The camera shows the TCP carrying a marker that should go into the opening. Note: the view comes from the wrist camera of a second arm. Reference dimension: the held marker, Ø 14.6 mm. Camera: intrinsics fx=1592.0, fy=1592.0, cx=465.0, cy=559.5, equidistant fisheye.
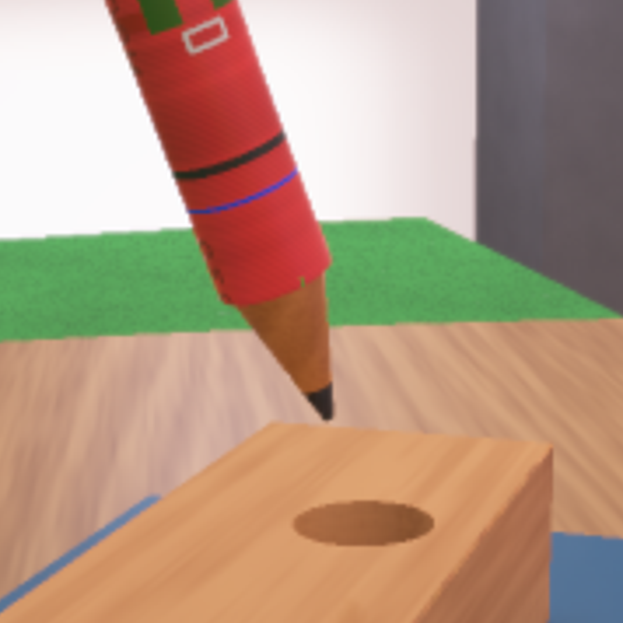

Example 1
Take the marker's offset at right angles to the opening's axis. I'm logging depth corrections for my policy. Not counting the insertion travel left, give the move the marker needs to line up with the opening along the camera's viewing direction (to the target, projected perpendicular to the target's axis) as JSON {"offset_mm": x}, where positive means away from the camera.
{"offset_mm": -2.3}
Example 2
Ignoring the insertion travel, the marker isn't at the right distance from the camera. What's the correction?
Bring it closer to the camera.
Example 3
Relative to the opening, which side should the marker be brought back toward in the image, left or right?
Right
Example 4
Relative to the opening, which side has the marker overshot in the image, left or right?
Left
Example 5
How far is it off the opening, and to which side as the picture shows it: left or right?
4.3 mm to the left
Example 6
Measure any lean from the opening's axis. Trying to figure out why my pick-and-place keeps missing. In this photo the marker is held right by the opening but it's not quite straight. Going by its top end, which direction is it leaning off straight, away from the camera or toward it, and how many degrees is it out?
Toward the camera, 10°
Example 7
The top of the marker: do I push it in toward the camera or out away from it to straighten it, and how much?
Out away from the camera, 10 degrees
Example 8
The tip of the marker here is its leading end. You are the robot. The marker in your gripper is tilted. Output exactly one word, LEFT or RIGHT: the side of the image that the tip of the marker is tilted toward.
RIGHT
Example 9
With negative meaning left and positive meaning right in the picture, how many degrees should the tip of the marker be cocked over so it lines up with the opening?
-18°
